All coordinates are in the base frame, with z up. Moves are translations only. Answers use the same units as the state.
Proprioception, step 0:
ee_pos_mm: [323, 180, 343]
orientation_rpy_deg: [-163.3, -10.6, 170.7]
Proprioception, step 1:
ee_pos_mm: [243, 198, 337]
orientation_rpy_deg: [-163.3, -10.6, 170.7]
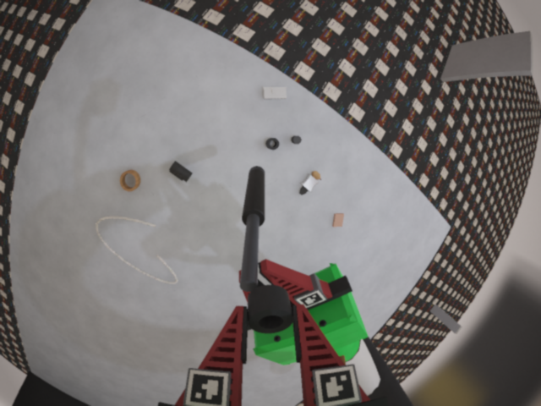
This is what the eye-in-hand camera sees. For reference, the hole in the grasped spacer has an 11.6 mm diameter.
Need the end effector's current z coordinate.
337 mm
